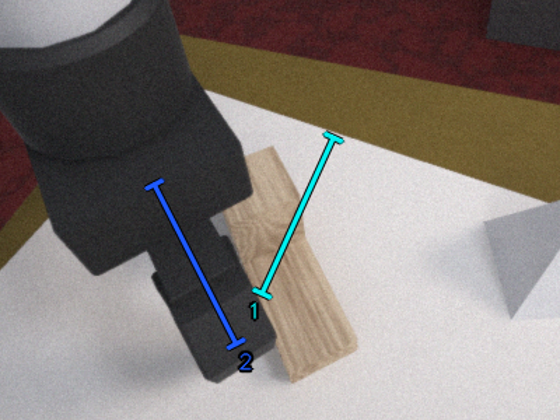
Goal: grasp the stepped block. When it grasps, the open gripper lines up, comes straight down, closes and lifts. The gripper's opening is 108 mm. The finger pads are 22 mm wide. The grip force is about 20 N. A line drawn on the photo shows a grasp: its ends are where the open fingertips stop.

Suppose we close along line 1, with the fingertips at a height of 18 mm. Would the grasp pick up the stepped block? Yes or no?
No
